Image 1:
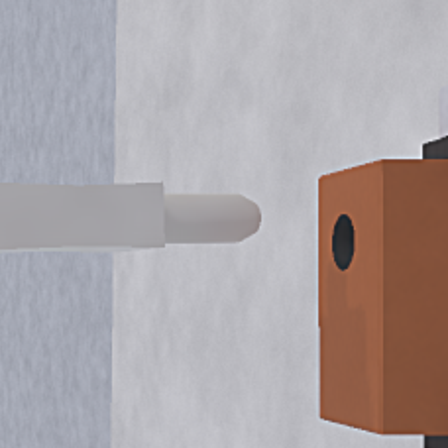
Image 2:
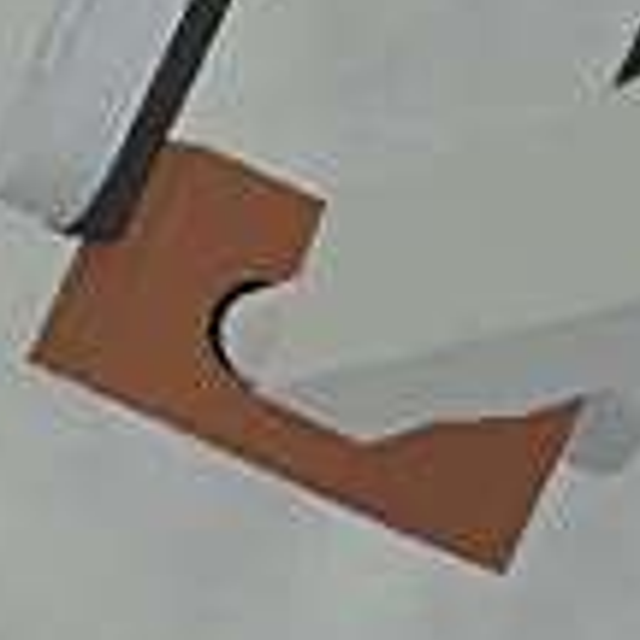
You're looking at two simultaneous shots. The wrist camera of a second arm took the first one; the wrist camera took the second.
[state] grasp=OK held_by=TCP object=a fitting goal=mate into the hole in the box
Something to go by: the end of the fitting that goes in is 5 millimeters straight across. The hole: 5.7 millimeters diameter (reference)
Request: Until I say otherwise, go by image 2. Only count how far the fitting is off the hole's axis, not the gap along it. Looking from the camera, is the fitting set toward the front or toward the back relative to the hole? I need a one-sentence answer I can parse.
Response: It is set toward the front.
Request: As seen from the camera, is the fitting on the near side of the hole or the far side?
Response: near
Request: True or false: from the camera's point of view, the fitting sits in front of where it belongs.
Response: True
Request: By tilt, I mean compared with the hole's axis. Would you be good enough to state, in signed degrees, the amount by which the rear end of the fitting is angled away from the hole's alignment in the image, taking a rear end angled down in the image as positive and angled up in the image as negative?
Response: -12°
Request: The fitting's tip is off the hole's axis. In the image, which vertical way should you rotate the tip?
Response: Up
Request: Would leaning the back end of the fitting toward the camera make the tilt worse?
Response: No
